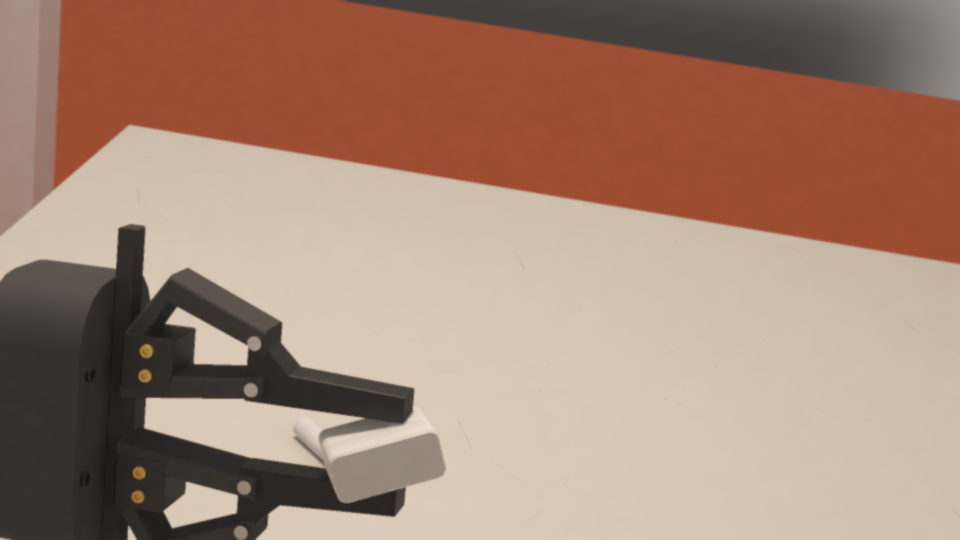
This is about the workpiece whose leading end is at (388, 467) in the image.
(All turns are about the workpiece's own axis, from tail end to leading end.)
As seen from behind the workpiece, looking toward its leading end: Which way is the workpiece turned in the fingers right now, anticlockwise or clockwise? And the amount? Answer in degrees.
17.6° clockwise
